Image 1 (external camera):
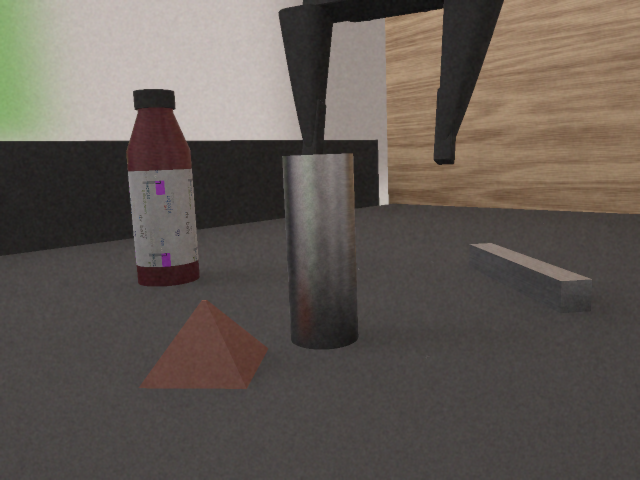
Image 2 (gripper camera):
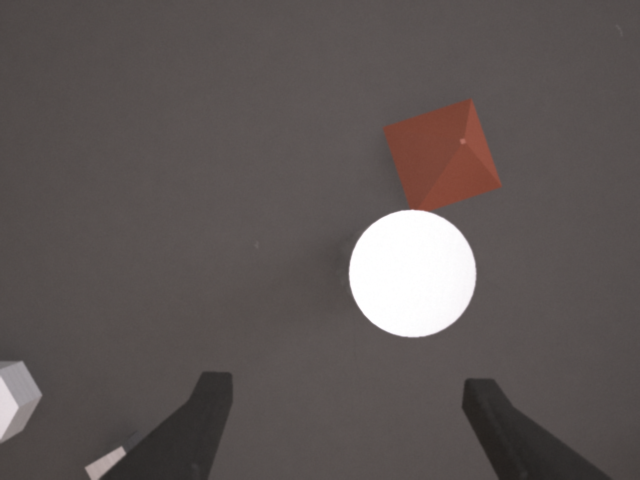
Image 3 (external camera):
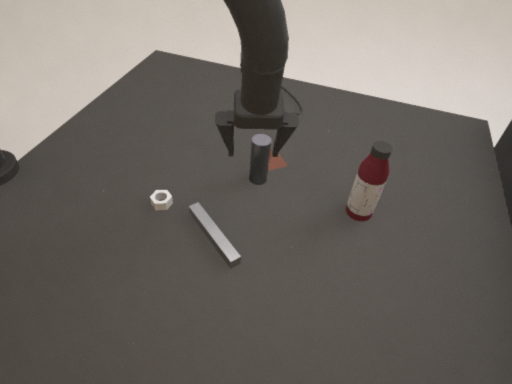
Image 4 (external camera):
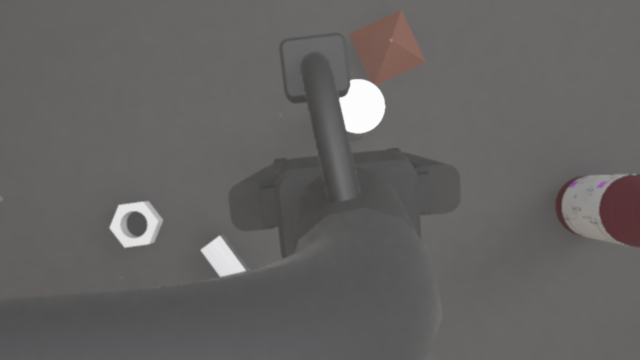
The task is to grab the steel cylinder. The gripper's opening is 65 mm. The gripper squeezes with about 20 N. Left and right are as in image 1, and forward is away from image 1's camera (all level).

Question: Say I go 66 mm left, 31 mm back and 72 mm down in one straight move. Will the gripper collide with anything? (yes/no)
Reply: yes
